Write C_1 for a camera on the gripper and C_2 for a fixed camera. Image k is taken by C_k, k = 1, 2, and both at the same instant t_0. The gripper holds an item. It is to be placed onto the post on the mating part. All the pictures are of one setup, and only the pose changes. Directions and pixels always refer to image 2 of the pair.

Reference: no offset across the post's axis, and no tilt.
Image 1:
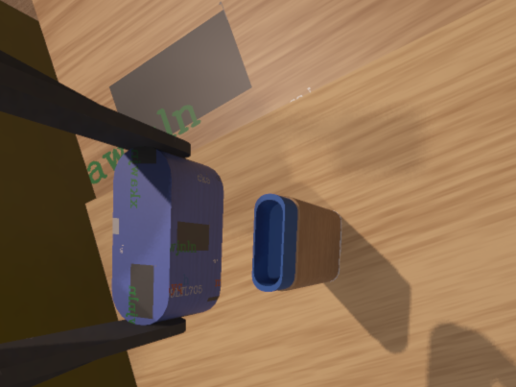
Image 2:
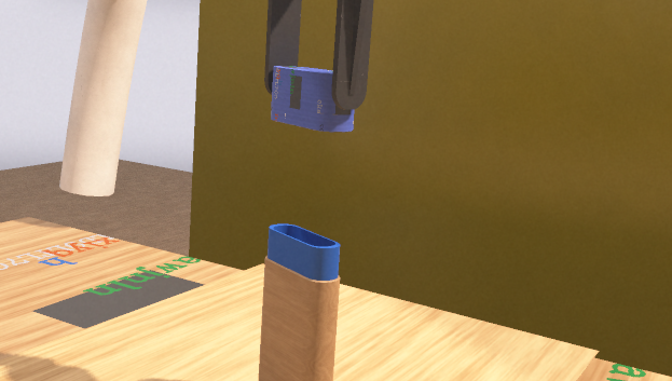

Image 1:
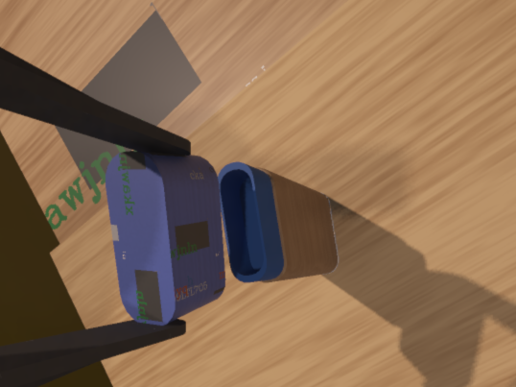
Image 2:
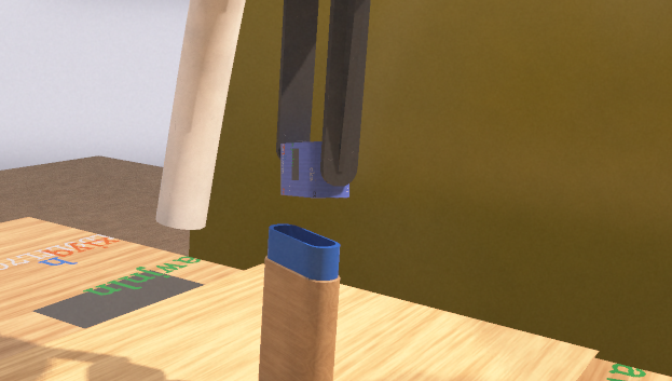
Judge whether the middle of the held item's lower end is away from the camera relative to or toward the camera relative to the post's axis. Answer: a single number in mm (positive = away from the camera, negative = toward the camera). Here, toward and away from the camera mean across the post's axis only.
8
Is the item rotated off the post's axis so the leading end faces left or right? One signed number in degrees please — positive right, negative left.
4
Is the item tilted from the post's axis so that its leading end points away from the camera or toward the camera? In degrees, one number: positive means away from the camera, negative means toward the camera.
-10
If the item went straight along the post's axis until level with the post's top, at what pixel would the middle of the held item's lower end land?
(311, 232)
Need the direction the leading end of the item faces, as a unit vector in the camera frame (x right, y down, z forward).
[0.00, 1.00, -0.04]

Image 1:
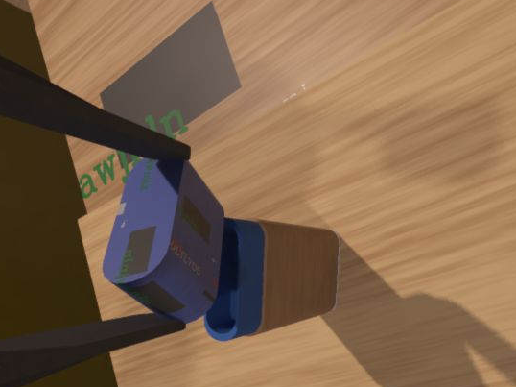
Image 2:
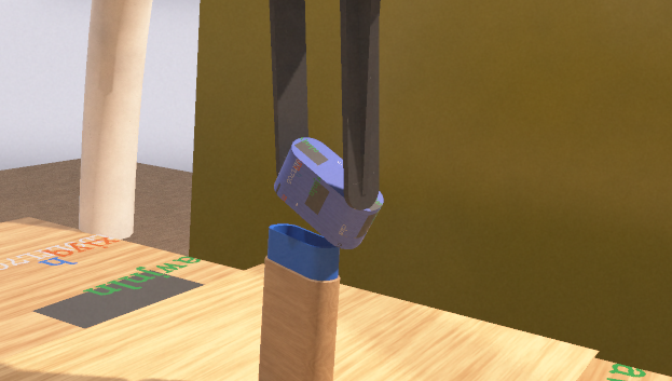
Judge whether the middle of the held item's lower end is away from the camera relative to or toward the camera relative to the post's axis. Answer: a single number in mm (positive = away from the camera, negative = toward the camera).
-7
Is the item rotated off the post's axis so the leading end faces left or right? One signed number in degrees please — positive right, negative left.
-17
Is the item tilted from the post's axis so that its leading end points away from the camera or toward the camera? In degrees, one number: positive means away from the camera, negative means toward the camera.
29
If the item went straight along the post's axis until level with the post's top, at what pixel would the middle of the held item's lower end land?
(315, 239)
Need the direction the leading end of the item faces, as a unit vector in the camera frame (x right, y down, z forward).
[-0.32, 0.75, 0.59]

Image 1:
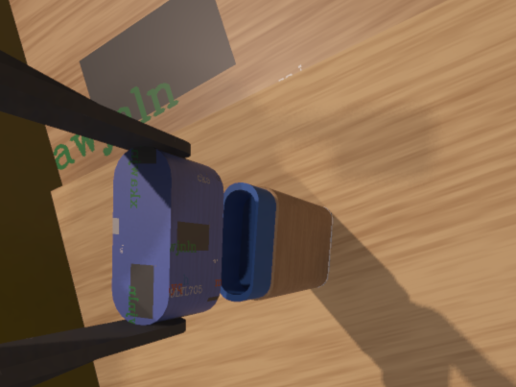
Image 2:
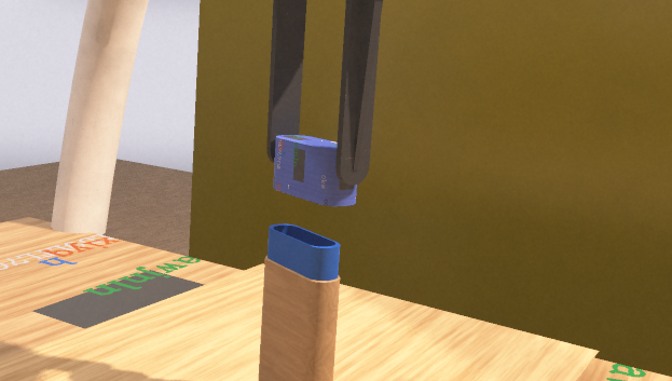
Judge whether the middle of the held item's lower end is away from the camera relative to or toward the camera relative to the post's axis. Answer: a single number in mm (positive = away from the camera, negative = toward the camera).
3
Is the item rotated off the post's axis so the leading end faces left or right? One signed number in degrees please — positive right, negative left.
0
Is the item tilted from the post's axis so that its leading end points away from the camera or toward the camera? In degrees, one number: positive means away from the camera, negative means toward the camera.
0
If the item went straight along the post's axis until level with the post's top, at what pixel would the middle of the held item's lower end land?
(310, 234)
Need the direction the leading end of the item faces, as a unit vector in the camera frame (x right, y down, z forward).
[-0.05, 0.99, 0.12]
